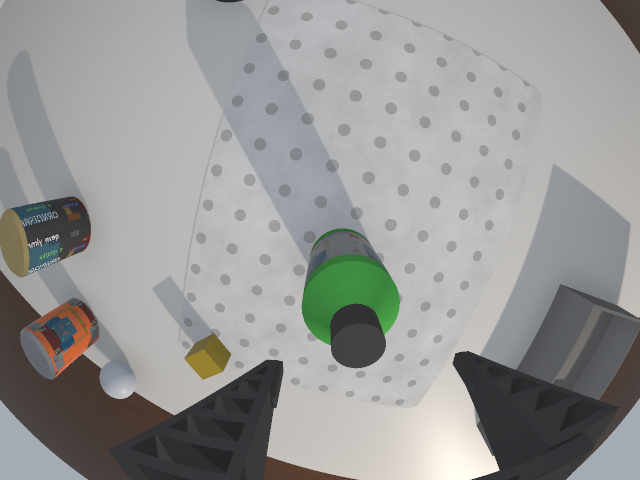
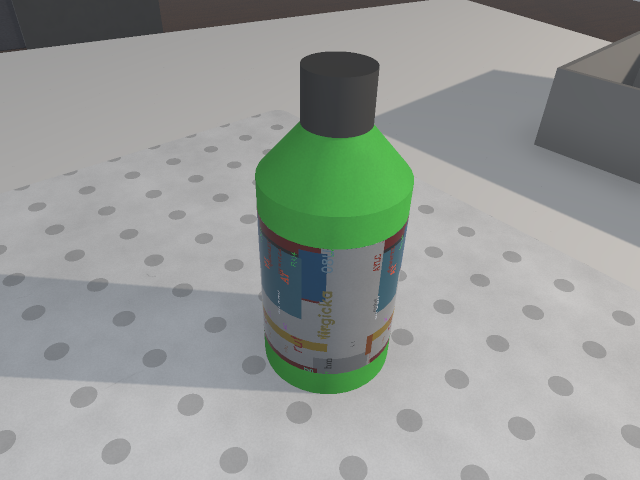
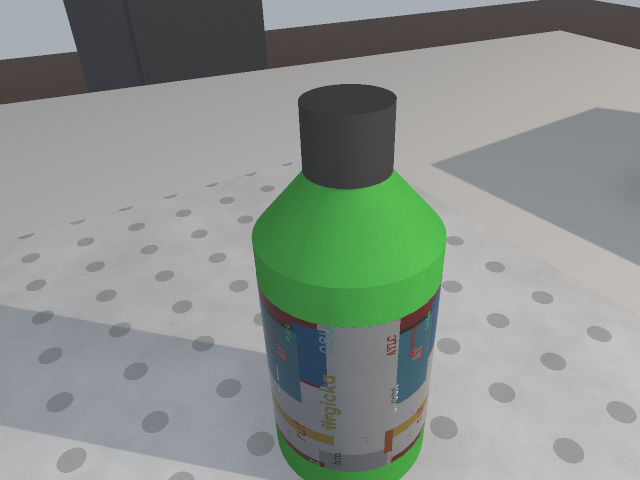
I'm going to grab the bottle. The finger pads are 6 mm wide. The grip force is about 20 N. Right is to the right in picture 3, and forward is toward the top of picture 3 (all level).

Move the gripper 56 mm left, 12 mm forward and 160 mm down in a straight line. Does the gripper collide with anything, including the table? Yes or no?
No
